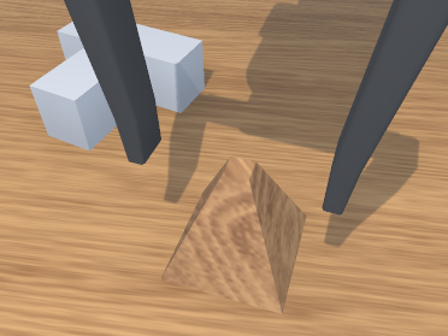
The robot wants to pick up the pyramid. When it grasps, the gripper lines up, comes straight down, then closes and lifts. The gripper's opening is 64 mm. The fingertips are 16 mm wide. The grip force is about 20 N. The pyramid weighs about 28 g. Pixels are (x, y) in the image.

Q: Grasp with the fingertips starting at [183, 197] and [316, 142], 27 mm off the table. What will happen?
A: It slips out as the fingers close.
